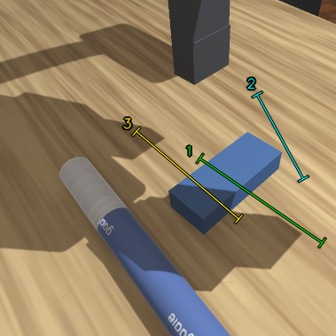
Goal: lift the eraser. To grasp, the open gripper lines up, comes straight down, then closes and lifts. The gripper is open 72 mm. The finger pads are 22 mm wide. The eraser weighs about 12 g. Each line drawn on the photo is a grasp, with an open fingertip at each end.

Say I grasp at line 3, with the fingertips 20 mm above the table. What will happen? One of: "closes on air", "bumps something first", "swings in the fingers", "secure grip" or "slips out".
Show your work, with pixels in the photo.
Open fingertips: (136, 131) and (238, 218)
Way in: clear.
Between the pads: nothing. They close 8 mm short of it.
Answer: closes on air
